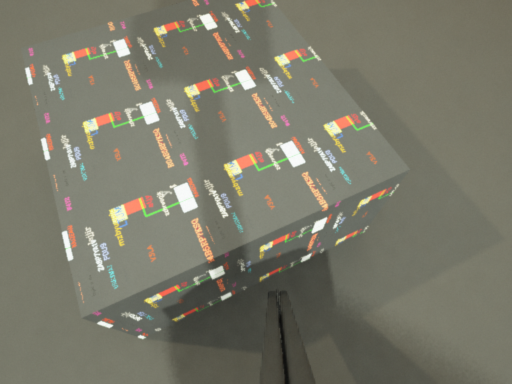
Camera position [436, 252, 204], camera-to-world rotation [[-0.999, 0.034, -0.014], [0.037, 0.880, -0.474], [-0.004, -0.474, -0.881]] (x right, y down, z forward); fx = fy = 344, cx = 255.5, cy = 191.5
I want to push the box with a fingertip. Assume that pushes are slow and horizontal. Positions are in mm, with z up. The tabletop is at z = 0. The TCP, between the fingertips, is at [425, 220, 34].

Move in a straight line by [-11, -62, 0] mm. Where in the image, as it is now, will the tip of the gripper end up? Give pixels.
[289, 185]

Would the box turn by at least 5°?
Yes.

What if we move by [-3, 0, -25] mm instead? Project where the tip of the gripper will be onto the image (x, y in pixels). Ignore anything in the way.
[281, 308]

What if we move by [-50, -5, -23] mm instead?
[365, 295]

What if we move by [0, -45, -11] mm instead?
[271, 221]

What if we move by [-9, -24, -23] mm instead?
[289, 264]

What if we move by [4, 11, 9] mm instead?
[269, 320]
